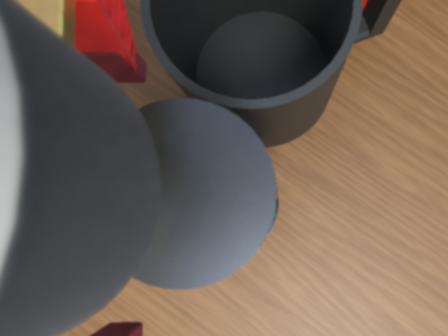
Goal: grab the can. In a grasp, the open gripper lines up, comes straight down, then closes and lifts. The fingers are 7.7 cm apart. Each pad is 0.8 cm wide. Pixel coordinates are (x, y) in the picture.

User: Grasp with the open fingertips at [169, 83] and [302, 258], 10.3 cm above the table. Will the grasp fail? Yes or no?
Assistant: No
